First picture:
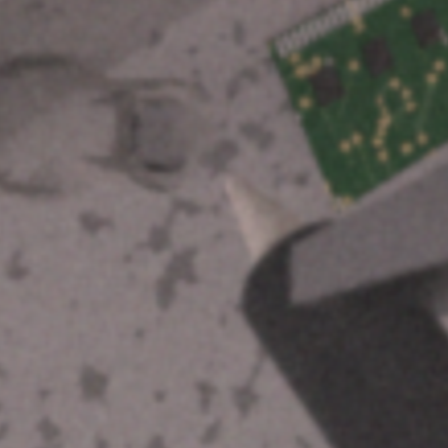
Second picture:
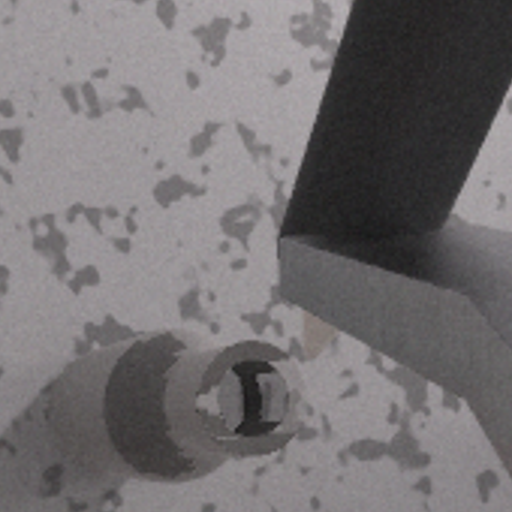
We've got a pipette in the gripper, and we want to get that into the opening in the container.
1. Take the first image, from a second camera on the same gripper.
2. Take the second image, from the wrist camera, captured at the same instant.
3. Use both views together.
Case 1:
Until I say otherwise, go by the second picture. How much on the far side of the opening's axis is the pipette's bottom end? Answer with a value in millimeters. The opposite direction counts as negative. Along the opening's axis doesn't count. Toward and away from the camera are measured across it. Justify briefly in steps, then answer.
The second picture: tip at (310, 353), opening at (253, 397)
The first picture: tip at (232, 180), opening at (165, 135)
Let g be the gap along the axis, d the offset away from the second picture's camera, and s the offset downward in the second picture
s ≈ -4.1 mm
In the second picture it looks 6.4 mm out along the axis: 0.29 g + 0.96 d + 0.04 s = 6.4
In the first picture it looks 7.3 mm out along the axis: 0.45 g - 0.89 d + 0.02 s = 7.3
Solving: g = 18.7 mm, d = 1.2 mm
Answer: +1.2
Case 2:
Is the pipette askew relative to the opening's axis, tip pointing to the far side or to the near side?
far side
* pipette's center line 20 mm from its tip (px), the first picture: (319, 294)
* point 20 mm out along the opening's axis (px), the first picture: (252, 142)
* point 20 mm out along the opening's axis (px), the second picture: (308, 393)
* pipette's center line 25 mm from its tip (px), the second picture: (365, 212)
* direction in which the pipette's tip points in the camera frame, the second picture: [-0.18, 0.69, 0.70]
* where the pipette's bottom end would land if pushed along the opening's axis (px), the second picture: (258, 361)
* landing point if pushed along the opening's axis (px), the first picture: (152, 169)
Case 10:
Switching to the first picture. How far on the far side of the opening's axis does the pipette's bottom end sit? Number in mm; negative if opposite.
-1.1
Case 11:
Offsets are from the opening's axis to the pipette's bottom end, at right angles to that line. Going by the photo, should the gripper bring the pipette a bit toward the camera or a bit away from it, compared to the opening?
A bit away from the camera, 1.1 mm.
